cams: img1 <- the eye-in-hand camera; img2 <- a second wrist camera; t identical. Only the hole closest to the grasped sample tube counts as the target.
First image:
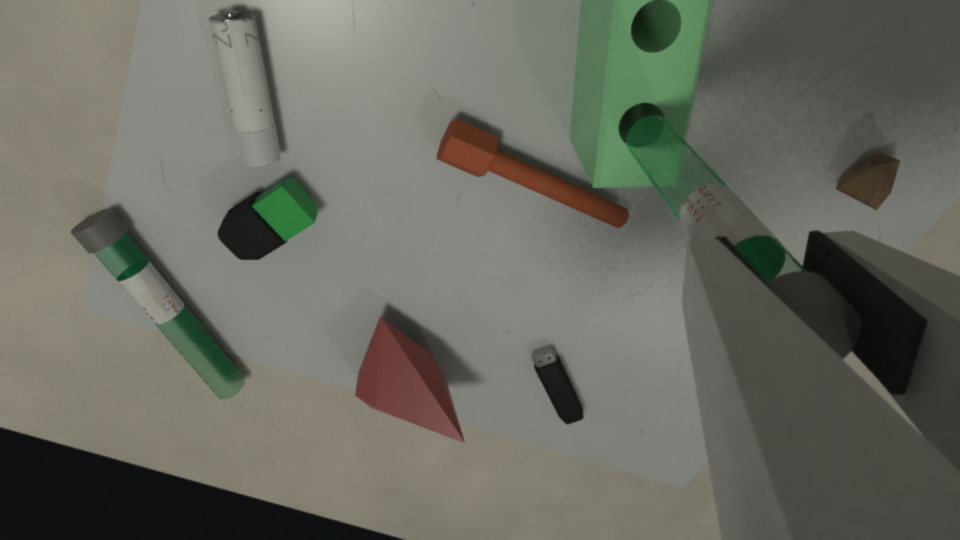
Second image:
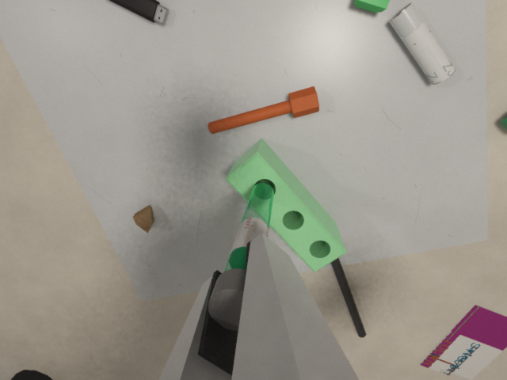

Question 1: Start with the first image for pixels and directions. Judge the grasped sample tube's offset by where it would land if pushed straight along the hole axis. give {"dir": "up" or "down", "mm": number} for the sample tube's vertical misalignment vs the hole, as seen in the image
{"dir": "down", "mm": 0.8}
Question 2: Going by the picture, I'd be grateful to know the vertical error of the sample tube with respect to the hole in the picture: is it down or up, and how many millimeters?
Down, 0.8 mm
